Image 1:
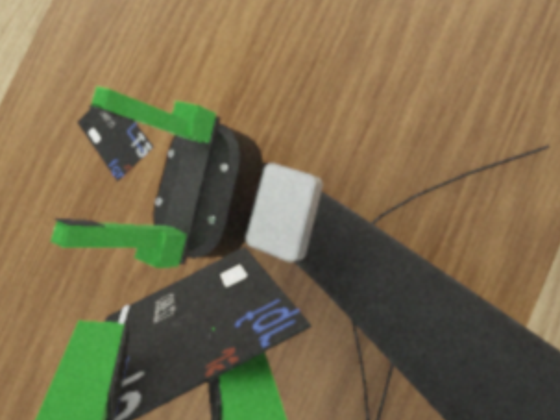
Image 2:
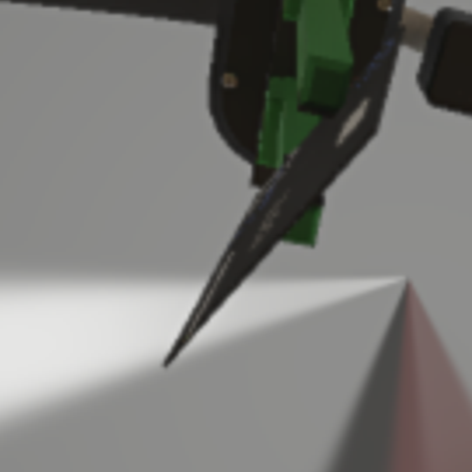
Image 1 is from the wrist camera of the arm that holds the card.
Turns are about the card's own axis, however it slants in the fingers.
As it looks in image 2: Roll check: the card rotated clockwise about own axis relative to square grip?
yes
